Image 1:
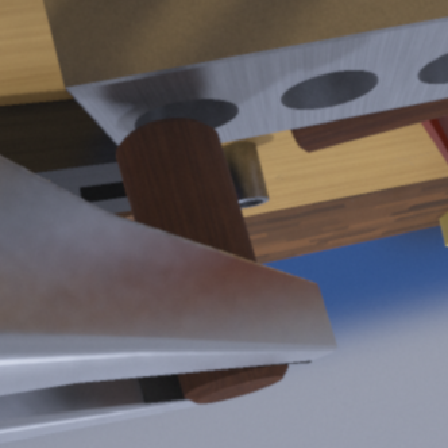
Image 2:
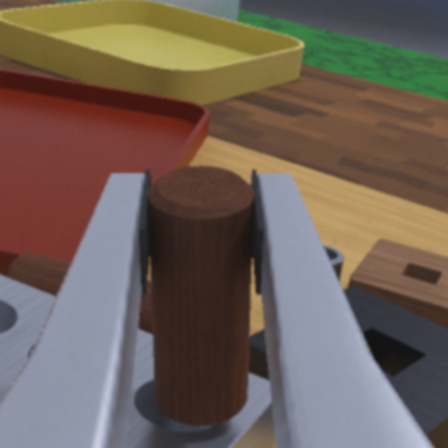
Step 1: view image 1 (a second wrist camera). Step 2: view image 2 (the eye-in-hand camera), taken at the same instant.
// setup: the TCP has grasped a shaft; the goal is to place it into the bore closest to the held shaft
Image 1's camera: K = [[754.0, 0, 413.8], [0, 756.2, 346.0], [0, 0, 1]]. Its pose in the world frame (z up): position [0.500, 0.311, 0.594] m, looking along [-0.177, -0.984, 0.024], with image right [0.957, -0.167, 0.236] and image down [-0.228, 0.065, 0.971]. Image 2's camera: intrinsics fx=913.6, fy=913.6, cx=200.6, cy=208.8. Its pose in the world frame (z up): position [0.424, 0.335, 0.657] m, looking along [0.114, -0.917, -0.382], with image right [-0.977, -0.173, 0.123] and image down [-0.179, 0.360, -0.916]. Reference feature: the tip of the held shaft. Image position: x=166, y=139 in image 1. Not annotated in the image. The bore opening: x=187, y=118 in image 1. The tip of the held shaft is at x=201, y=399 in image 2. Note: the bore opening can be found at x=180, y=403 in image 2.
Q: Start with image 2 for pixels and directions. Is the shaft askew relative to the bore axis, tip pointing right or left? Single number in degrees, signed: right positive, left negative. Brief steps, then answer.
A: Tip at x=201, y=399
30 mm back along its center line: x=201, y=277
If it were straight, that would be at x=220, y=270
The difference has a component of 17.8 px left
At about 5.19 px/mm, that's 17.8 / 5.19 = 3.4 mm
Its back end leans asin(3.4 / 30) = 7° that way, so its tip points right
So: +7

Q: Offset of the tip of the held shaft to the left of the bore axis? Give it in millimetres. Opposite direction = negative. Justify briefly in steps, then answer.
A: Tip at x=201, y=399, bore at x=180, y=403
Gap along the axis ≈ 3.2 mm
Pushed straight in, it lands at x=199, y=412
Its miss has a component of 19.8 px right
Scale that way ≈ 4.77 px/mm
Offset = 19.8 / 4.77 = 4.2 mm
So: -4.2

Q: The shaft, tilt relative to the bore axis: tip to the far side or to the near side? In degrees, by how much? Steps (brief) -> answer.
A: Tip at x=201, y=399
30 mm back along its center line: x=201, y=277
If it were straight, that would be at x=220, y=270
The difference has a component of 8.2 px to the near side
At about 2.31 px/mm, that's 8.2 / 2.31 = 3.5 mm
Its back end leans asin(3.5 / 30) = 7° that way, so its tip points to the far side
So: Far side, 7 degrees

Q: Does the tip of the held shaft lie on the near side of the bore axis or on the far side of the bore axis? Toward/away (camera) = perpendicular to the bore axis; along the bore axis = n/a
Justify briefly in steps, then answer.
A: Image 2: tip at x=201, y=399, bore at x=180, y=403
Image 1: tip at x=166, y=139, bore at x=187, y=118
Let g be the gap along the axis, d the offset away from image 2's camera, and s the offset to the right in image 2
s ≈ 4.1 mm
In image 2 it looks 1.3 mm out along the axis: 0.82 g + 0.57 d - 0.01 s = 1.3
In image 1 it looks -4.8 mm across the axis (right is positive): 0.48 d - 0.88 s = -4.8
Solving: g = 3.4 mm, d = -2.5 mm
So: Near side
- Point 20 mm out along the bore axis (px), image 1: x=213, y=221
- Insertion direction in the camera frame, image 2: [-0.12, 0.92, 0.38]
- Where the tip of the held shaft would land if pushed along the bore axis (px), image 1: x=162, y=122

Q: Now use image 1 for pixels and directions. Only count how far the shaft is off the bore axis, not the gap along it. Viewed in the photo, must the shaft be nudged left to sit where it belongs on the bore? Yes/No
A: No
